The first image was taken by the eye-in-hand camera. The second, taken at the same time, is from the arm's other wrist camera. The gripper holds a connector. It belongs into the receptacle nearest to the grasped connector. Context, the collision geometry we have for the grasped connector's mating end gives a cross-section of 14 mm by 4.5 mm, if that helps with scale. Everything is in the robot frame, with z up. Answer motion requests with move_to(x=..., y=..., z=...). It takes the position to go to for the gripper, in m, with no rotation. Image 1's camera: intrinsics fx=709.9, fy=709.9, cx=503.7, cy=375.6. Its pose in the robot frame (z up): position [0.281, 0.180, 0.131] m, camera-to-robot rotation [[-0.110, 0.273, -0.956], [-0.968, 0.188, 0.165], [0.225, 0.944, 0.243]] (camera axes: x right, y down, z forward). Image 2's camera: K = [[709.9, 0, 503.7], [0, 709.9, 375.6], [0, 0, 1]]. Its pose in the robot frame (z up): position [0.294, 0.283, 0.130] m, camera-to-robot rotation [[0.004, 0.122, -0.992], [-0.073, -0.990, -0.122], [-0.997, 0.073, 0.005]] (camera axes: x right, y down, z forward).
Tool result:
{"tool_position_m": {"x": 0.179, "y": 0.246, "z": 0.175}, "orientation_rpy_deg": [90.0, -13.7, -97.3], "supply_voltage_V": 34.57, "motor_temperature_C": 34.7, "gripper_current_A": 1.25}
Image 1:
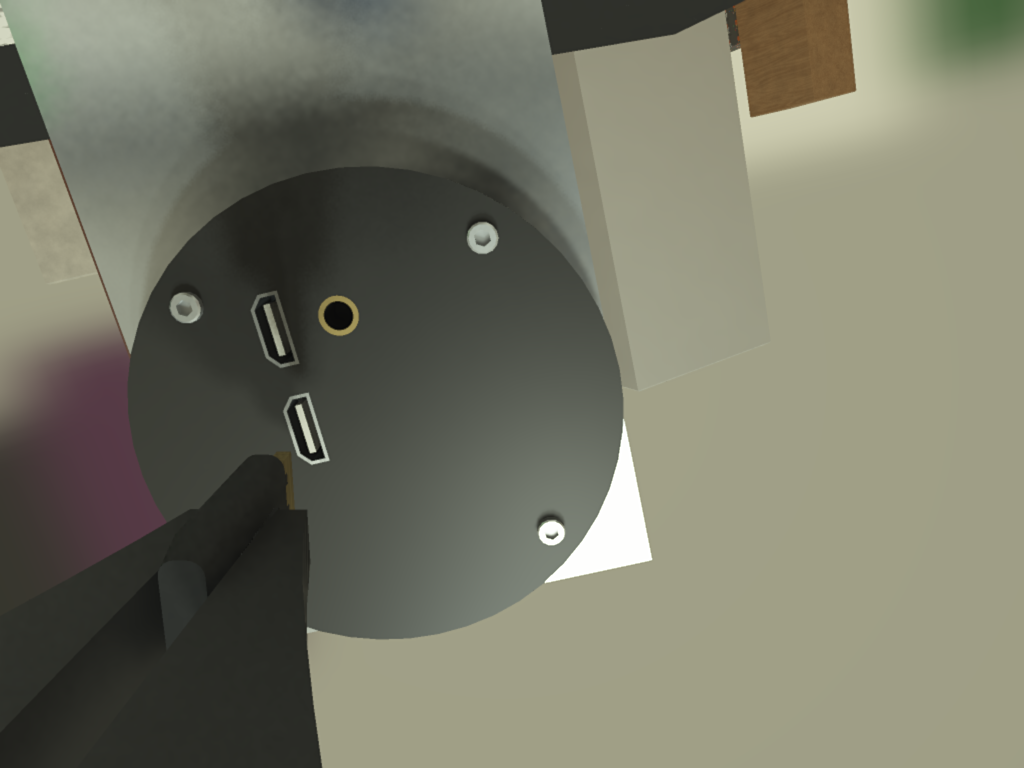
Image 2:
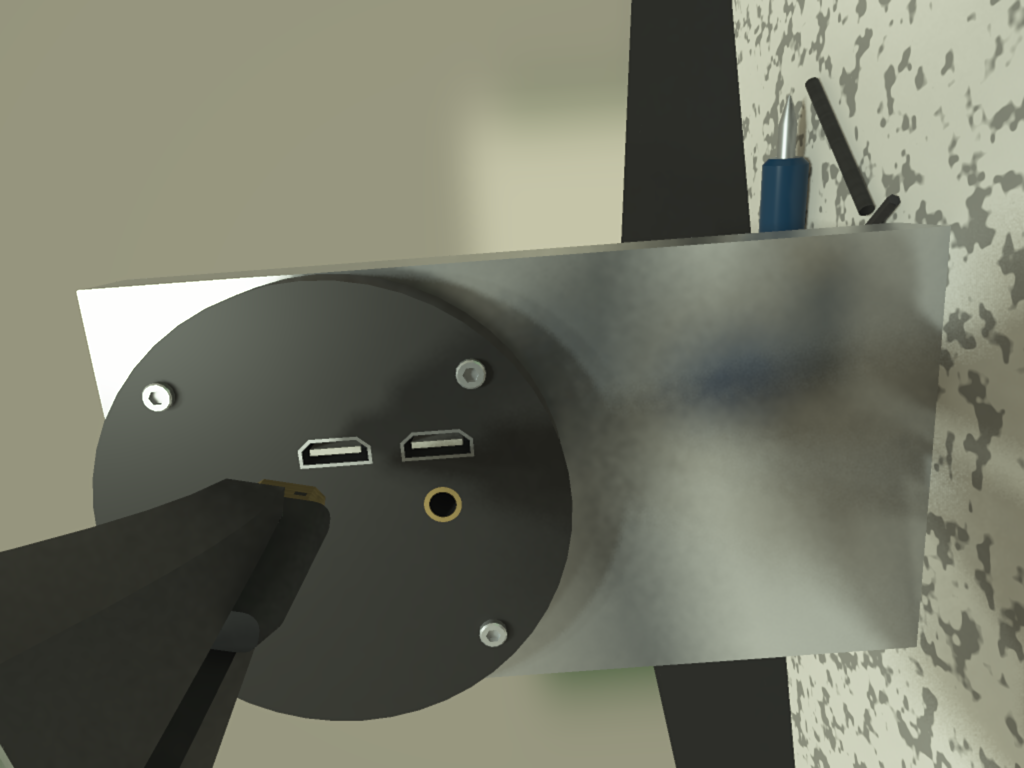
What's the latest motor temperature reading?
34.7 C

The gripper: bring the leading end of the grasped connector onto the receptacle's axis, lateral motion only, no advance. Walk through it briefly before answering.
Now at {"x": 0.179, "y": 0.246, "z": 0.175}
Move by {"x": 0.000, "y": 0.000, "z": -0.004}
x: 0.179 + 0.000 = 0.179
y: 0.246 + 0.000 = 0.246
z: 0.175 - 0.004 = 0.171
Answer: move_to(x=0.179, y=0.246, z=0.171)
